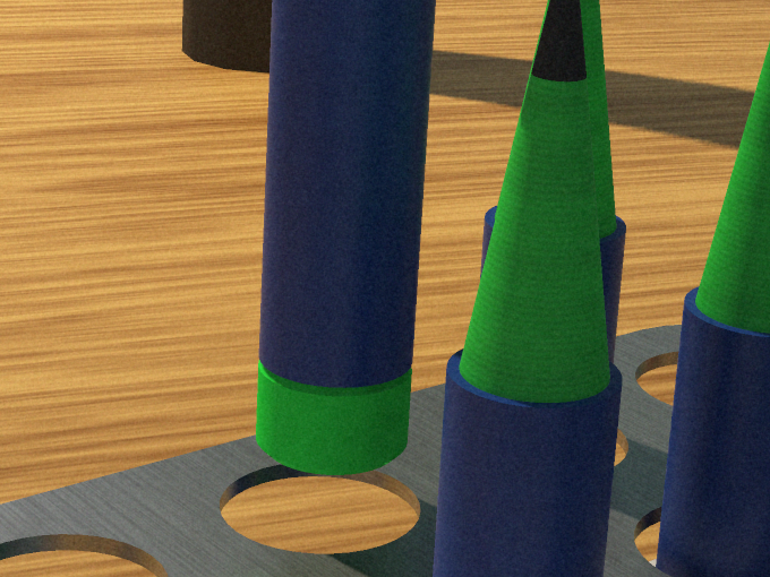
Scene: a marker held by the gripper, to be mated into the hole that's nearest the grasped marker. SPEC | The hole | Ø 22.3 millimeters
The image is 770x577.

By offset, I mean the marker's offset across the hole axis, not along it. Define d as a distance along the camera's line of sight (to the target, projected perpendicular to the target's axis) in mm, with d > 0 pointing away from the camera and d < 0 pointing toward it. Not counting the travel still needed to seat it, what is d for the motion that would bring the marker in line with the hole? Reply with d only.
-0.7
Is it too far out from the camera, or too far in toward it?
Too far out from the camera, 0.7 mm.
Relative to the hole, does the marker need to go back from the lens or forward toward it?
Forward toward the lens, 0.7 mm.
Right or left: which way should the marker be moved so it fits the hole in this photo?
left
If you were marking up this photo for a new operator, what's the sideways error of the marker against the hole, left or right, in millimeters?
Right, 0.9 mm
